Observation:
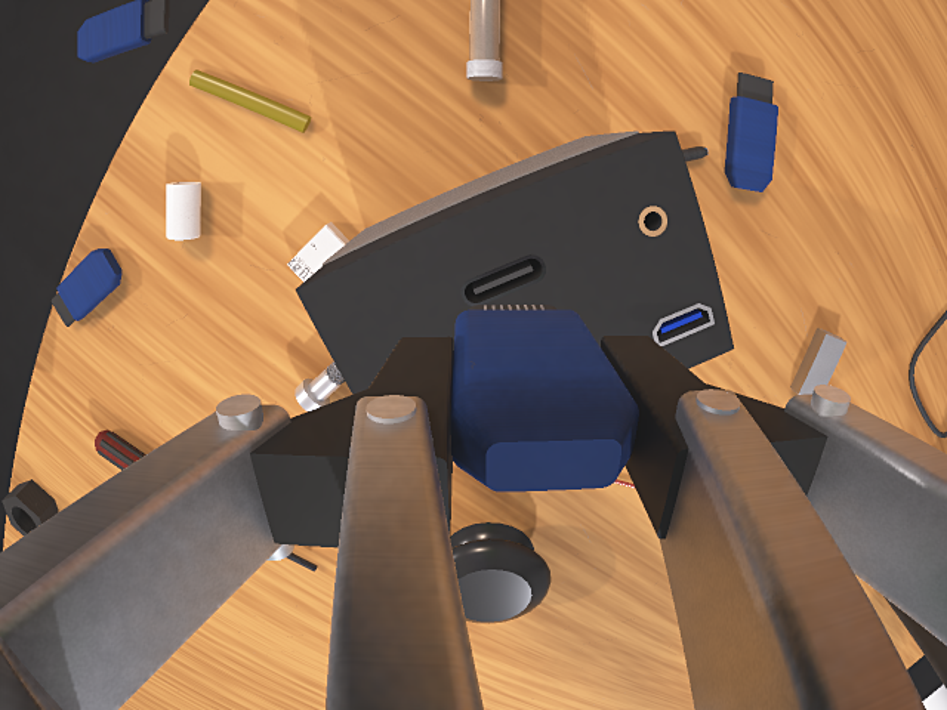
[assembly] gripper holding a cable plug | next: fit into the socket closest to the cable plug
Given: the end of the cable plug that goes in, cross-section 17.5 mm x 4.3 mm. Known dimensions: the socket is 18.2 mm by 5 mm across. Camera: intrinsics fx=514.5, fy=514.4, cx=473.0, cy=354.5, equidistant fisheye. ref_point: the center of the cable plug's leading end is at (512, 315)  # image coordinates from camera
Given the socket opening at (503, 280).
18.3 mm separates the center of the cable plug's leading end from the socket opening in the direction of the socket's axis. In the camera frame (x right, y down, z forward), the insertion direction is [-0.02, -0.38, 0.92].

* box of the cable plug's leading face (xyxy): [466, 304, 558, 326]
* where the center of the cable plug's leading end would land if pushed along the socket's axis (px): (505, 289)
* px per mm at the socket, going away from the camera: 4.4
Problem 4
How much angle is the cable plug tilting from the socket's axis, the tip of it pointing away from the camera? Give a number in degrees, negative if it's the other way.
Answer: 0
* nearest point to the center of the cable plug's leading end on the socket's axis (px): (510, 304)
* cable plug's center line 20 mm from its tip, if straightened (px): (524, 355)
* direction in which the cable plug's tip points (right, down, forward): [-0.02, -0.38, 0.92]
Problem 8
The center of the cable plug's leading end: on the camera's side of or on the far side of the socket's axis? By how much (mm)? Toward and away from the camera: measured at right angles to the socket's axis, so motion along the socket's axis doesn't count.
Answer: 2.1 mm to the far side
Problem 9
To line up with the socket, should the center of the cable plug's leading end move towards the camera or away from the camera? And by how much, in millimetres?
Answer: 2.1 mm towards
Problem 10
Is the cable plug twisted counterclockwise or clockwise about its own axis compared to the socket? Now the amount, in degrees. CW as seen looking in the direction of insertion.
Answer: 23° clockwise
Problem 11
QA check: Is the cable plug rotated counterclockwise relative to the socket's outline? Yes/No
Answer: No
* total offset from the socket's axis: 2.1 mm
